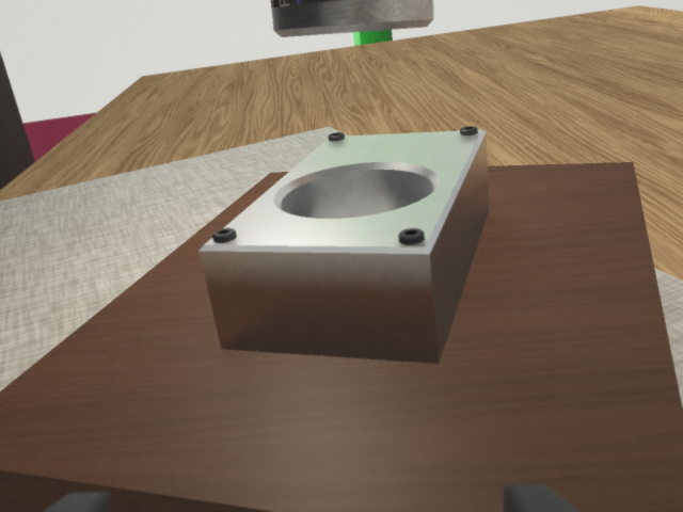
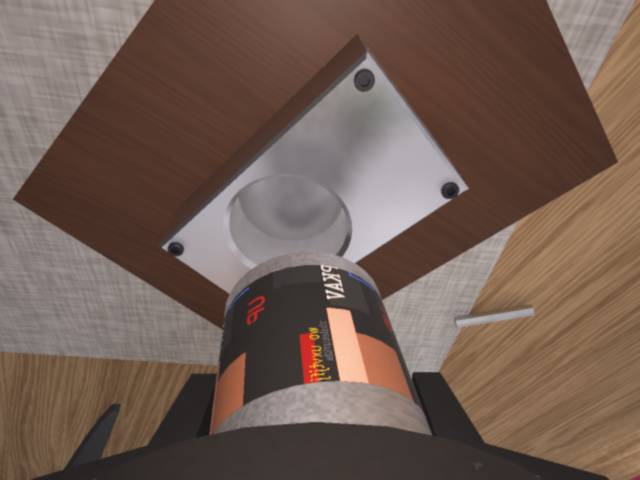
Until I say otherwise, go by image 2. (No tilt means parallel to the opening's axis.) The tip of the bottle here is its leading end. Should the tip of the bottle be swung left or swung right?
It should be swung right.
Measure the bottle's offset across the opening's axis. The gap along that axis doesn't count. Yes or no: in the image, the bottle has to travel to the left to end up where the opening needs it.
Yes
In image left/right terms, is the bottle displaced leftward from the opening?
No
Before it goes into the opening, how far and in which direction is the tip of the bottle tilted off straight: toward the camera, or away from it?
4° away from the camera
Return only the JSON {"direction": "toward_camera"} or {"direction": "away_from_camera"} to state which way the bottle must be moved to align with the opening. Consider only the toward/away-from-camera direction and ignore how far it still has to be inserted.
{"direction": "away_from_camera"}
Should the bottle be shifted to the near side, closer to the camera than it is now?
No
